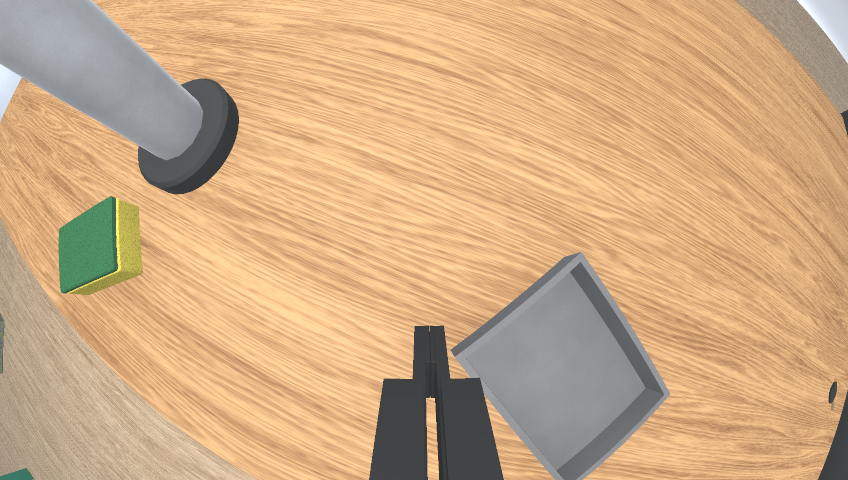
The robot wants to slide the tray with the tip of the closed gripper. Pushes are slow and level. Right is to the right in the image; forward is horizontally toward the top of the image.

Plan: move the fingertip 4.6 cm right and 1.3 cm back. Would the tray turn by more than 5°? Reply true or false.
false

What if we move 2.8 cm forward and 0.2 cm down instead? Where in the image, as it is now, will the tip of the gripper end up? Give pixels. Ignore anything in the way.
(428, 290)
